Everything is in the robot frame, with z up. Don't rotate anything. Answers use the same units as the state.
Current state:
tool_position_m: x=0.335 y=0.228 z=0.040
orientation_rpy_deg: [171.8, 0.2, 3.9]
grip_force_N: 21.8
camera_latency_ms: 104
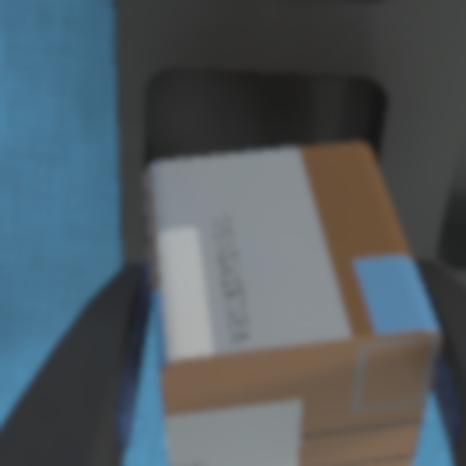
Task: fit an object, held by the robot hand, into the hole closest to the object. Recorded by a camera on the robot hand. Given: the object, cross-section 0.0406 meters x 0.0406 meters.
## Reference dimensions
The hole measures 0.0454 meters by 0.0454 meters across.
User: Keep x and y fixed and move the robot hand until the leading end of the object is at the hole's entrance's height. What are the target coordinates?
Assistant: x=0.335 y=0.228 z=0.030
